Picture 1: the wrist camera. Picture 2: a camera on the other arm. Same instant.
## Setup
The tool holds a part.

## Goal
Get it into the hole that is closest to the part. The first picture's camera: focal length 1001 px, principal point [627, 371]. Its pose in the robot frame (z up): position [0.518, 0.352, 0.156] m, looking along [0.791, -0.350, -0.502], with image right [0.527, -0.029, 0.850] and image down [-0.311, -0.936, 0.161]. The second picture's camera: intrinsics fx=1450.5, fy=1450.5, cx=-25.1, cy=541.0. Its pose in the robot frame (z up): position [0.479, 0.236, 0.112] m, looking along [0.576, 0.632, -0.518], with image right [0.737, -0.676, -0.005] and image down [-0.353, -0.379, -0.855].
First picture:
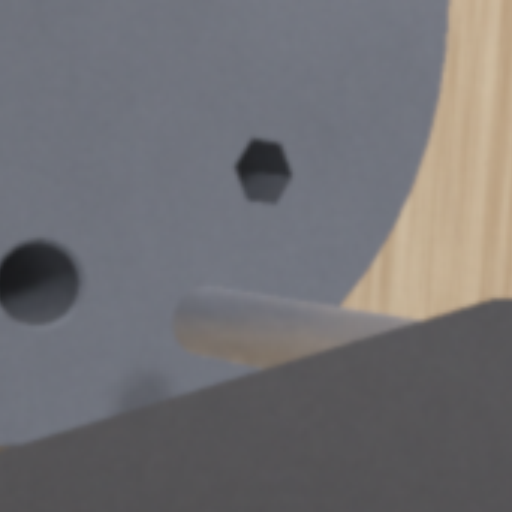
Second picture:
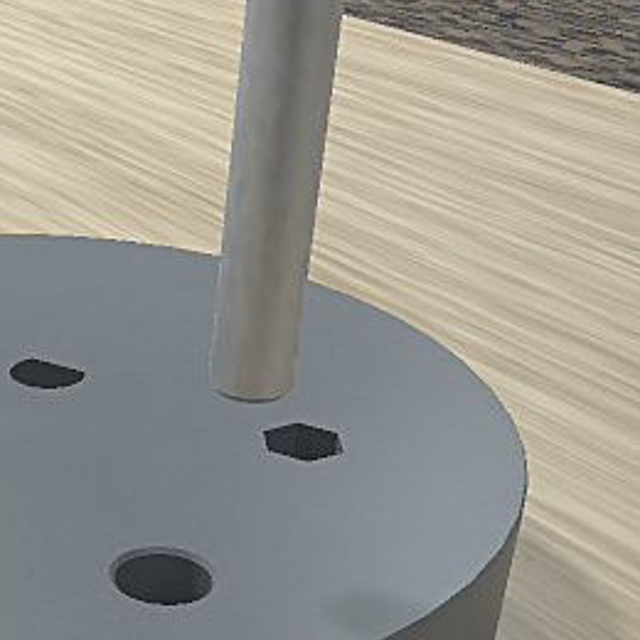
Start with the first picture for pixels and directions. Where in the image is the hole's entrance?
[40, 284]

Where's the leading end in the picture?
[199, 319]

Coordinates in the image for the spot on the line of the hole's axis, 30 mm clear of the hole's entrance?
[189, 316]

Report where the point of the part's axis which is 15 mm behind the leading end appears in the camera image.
[284, 335]

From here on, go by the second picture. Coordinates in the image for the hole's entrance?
[163, 575]

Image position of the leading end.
[249, 389]

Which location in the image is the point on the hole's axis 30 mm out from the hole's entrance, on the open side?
[182, 314]

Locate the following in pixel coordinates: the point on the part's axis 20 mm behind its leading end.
[272, 195]

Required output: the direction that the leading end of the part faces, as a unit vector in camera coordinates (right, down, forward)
[-0.01, 0.87, 0.50]

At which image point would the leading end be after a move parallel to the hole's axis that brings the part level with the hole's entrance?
[231, 564]

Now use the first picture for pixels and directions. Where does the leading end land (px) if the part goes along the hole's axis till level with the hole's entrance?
[99, 298]

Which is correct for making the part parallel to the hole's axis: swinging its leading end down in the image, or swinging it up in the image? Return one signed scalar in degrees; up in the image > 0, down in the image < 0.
1

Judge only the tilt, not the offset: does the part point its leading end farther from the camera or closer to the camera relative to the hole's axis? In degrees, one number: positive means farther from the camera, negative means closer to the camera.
-1

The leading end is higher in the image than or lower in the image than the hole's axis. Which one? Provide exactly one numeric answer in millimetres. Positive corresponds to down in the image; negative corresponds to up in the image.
0.1

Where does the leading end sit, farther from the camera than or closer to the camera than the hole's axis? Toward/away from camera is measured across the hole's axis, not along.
farther

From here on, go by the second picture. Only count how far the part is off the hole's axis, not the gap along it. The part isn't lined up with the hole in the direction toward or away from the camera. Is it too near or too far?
Too far

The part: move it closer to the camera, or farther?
Closer
